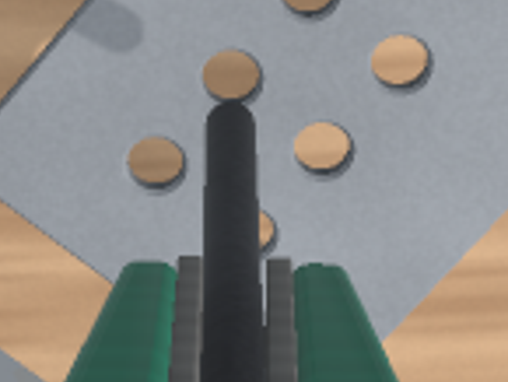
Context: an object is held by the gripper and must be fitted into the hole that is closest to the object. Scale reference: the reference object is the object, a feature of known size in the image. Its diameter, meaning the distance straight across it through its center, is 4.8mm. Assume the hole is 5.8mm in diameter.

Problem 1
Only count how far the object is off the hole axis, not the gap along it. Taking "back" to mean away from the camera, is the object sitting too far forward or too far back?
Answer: too far back

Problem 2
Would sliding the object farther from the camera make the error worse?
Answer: Yes

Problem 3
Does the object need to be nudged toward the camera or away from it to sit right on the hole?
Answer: Toward it
